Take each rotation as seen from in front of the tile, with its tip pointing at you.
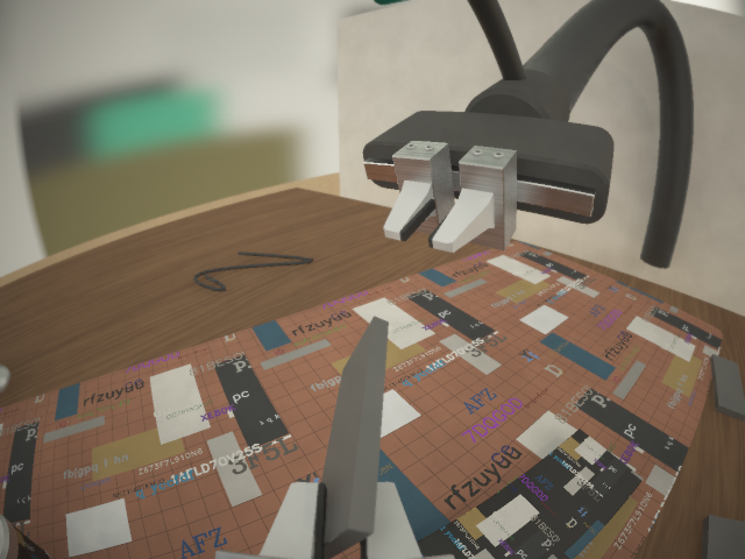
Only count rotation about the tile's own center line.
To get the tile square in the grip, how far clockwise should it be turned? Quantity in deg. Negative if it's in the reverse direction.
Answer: 26
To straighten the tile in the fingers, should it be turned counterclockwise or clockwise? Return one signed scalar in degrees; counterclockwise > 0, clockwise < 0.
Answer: -26
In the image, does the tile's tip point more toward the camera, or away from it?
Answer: away
